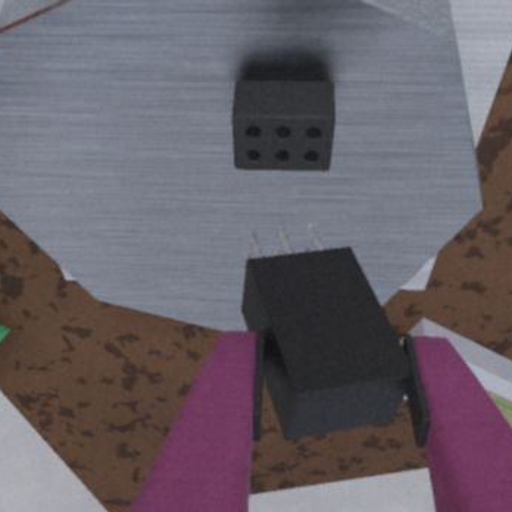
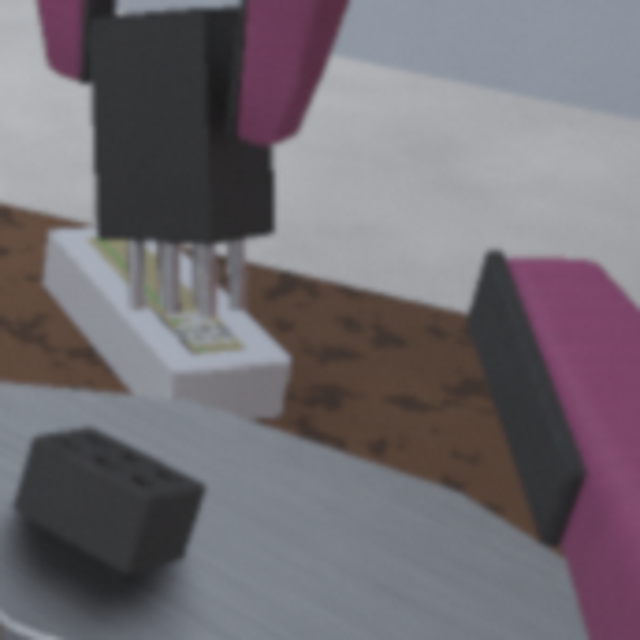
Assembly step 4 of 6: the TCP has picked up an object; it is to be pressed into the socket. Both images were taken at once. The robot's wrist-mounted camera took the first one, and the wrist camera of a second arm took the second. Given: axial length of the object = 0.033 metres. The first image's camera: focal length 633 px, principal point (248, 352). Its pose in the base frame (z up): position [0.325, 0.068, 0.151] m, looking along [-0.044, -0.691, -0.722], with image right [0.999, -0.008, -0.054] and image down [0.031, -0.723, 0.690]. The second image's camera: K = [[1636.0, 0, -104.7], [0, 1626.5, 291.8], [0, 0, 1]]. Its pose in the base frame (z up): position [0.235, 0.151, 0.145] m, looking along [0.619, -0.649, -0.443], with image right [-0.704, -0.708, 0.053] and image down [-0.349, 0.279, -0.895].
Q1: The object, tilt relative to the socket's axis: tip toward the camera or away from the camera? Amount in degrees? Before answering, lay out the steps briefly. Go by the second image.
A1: If it were straight, the object would be seen about 78° from end-on
It's seen about 81° from end-on
Its tail end leans 81 - 78 = 3° away from the camera, so its tip points toward the camera
Answer: 3° toward
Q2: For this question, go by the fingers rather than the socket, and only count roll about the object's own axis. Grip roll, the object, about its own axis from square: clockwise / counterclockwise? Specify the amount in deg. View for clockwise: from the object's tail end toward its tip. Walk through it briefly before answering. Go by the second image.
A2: Across its tip, its midline runs from (147, 305) to (228, 313)
Square in the fingers, that would run from (144, 306) to (231, 312)
So it's rolled about 6° clockwise
Answer: 6° clockwise
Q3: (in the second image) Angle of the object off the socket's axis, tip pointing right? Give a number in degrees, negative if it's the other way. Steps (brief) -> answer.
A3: Tip at (187, 309)
30 mm back along its center line: (178, 39)
If it were straight, that would be at (267, 49)
The difference has a component of 88.4 px left
At about 9.34 px/mm, that's 88.4 / 9.34 = 9.5 mm
Its tail end leans asin(9.5 / 30) = 18° that way, so its tip points right
Answer: 18
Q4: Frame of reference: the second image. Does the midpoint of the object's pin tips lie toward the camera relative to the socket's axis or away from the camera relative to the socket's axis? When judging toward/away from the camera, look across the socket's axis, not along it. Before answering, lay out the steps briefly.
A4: The second image: tip at (187, 309), socket at (120, 459)
The first image: tip at (279, 243), socket at (282, 145)
Let g be the gap along the axis, d the offset away from the second image's camera, and s the offset to the right in the second image
s ≈ 2.2 mm
In the second image it looks 18.4 mm out along the axis: 0.95 g + 0.31 d = 18.4
In the first image it looks -0.1 mm across the axis (right is positive): 0.5 d - 0.87 s = -0.1
Solving: g = 18.2 mm, d = 3.6 mm
Answer: Away
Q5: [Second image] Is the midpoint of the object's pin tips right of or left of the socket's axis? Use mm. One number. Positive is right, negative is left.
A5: 2.2
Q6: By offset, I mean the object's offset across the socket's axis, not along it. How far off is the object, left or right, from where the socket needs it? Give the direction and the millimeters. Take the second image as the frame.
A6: 2.2 mm right
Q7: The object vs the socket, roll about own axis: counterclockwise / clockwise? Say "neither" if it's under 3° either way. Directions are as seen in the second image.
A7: Clockwise
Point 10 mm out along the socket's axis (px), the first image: (281, 187)
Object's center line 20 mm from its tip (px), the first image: (317, 335)
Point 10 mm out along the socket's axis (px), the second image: (145, 378)
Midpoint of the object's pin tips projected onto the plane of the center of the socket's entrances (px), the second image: (141, 456)
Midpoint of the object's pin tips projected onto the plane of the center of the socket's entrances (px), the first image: (281, 164)
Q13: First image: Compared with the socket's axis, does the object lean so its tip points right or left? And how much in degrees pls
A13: 18° left
